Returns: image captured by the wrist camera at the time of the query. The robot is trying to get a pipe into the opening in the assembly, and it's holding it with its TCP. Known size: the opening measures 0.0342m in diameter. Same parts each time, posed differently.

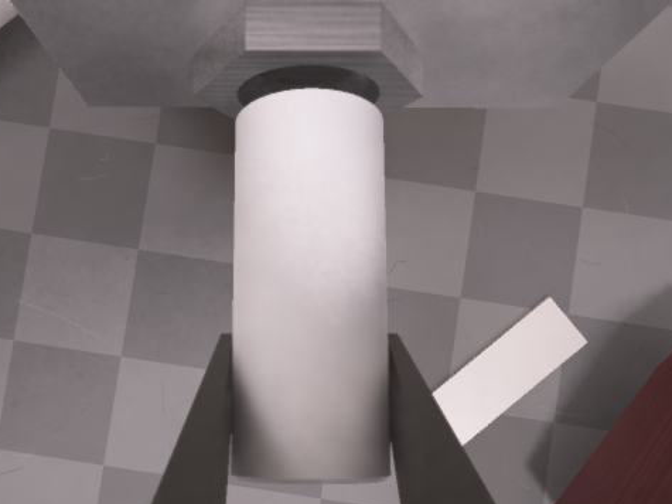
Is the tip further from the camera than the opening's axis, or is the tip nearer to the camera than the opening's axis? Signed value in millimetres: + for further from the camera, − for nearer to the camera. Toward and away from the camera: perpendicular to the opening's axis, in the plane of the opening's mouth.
-7.0

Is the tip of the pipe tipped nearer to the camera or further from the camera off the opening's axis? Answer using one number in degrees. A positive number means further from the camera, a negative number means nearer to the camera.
+6

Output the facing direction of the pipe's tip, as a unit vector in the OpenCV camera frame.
[0.00, -0.99, 0.15]

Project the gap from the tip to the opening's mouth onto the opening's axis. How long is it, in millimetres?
9.7 mm

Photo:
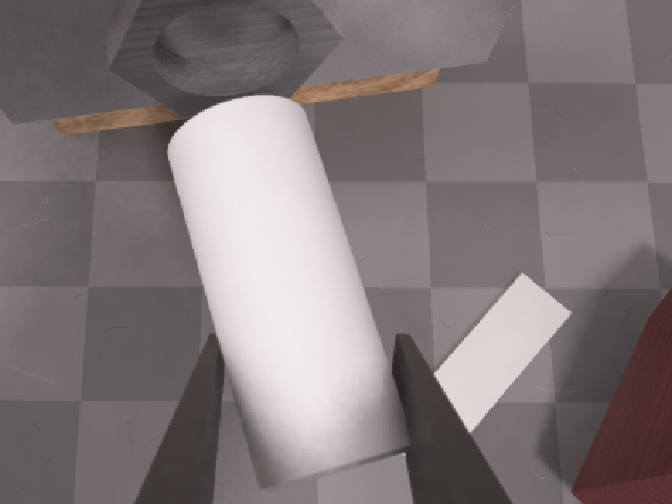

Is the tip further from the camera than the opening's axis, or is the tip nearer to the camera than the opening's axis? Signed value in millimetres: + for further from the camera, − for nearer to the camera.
+4.9

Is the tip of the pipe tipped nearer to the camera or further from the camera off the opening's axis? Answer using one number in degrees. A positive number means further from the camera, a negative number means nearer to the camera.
0

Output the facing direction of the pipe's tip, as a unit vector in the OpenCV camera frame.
[-0.28, -0.94, 0.21]

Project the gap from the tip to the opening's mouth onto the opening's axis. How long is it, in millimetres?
19.3 mm

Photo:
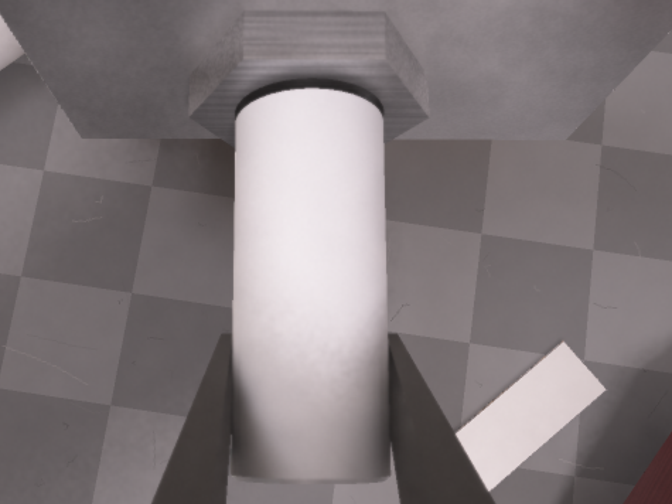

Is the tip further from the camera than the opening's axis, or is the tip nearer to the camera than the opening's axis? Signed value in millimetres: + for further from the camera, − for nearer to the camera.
0.0

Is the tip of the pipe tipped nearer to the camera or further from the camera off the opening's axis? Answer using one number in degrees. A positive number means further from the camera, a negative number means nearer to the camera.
0

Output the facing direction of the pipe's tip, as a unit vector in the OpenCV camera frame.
[0.00, -0.99, 0.15]

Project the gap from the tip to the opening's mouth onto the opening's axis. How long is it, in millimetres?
2.2 mm
